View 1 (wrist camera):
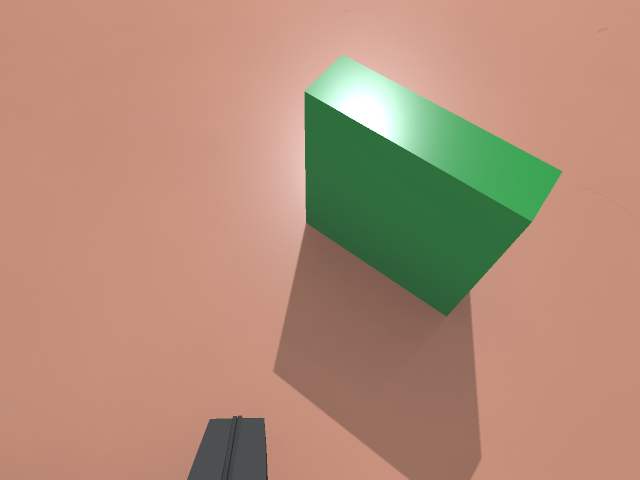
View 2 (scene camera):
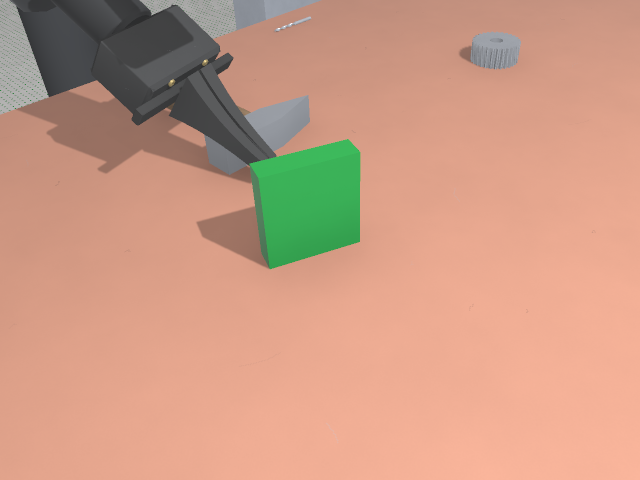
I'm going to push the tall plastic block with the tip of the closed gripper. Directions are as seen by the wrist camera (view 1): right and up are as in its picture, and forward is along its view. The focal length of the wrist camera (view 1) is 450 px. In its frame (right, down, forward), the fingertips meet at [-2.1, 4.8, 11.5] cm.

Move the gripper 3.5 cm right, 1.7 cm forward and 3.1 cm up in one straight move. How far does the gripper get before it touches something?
All the way
